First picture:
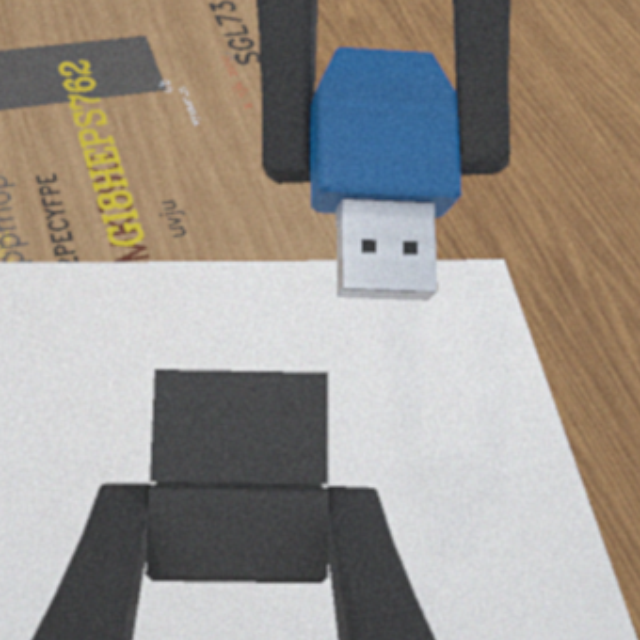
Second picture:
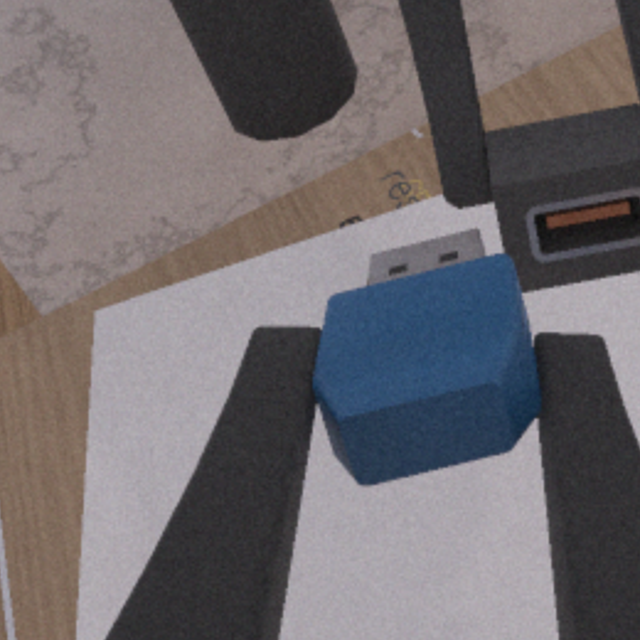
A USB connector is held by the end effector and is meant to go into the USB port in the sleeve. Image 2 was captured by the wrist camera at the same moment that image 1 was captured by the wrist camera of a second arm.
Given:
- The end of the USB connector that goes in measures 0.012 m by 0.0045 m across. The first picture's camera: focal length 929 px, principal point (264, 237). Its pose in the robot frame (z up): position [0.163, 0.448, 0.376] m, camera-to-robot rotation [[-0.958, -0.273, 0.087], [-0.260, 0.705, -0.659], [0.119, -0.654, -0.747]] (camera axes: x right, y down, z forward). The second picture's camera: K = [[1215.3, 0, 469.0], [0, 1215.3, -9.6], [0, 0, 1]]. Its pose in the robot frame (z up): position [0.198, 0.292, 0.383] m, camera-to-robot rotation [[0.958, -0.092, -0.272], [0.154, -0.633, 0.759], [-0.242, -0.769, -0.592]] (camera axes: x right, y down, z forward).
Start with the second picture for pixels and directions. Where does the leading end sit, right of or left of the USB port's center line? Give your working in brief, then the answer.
Leading end at (429, 259), USB port at (590, 225)
Gap along the axis ≈ 10.0 mm
Pushed straight in, it lands at (430, 226)
Its miss has a component of 158.1 px left
Scale that way ≈ 8.7 px/mm
Offset = 158.1 / 8.7 = 18.2 mm
So: left
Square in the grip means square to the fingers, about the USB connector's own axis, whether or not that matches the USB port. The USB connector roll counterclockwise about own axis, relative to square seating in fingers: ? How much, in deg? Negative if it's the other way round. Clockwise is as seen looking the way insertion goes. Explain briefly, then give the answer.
Across its leading end, its midline runs from (375, 272) to (483, 245)
Square in the fingers, that would run from (373, 257) to (485, 260)
So it's rolled about 16° counterclockwise
So: 16
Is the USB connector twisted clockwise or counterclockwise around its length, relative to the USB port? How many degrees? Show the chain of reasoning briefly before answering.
Across its leading end, its midline runs from (375, 272) to (483, 245)
Matched to the USB port, that would run from (374, 269) to (484, 248)
So it's rolled about 4° counterclockwise
So: 4° counterclockwise
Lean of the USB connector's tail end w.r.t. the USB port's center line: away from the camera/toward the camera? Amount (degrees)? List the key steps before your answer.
Leading end at (429, 259)
30 mm back along its center line: (427, 415)
If it were straight, that would be at (424, 396)
The difference has a component of 19.8 px away from the camera
At about 11.32 px/mm, that's 19.8 / 11.32 = 1.7 mm
Its tail end leans asin(1.7 / 30) = 3° that way, so its leading end points toward the camera
So: 3° away
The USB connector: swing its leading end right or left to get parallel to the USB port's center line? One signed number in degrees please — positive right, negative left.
0
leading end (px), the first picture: (386, 295)
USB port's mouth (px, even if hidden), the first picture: (241, 375)
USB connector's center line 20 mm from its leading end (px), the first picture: (383, 148)
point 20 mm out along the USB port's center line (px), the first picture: (244, 222)
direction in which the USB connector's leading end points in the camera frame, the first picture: [-0.02, 0.95, -0.30]
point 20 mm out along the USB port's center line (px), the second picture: (613, 295)
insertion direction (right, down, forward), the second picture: [-0.02, -0.16, 0.99]
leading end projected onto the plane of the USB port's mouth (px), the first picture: (388, 375)
